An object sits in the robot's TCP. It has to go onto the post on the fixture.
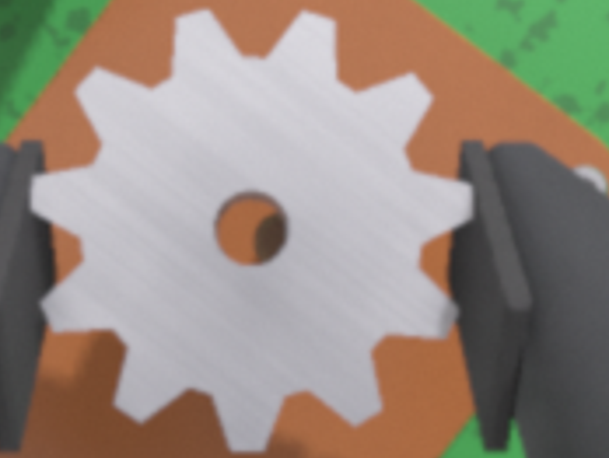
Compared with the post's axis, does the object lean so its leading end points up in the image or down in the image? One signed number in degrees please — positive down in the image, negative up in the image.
0.7
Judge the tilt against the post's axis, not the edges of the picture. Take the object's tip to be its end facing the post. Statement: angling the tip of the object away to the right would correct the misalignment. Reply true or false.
true
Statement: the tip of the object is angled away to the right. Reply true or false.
false
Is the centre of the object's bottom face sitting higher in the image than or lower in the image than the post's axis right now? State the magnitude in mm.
higher, 0.6 mm
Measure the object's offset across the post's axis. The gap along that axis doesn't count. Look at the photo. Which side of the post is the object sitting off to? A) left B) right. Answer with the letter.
A
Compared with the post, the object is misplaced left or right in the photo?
Left
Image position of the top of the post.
(282, 241)
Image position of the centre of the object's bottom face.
(251, 233)
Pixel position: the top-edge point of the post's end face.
(282, 220)
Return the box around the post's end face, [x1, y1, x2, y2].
[261, 220, 303, 262]
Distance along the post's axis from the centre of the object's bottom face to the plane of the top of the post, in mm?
Can't tell exactly from nearly end-on: roughly 0 to 10 mm. A look from the side would help.
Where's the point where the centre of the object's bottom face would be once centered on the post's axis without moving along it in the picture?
(281, 240)
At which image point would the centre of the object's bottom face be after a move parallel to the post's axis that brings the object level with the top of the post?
(253, 234)
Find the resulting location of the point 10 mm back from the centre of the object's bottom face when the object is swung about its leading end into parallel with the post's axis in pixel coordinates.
(245, 231)
